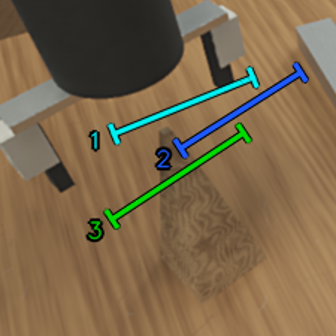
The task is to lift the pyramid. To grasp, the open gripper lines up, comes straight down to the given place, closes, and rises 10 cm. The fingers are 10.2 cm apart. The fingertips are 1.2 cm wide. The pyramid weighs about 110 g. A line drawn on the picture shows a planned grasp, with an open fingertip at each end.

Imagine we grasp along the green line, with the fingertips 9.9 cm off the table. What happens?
It's held firmly, and lifts cleanly.
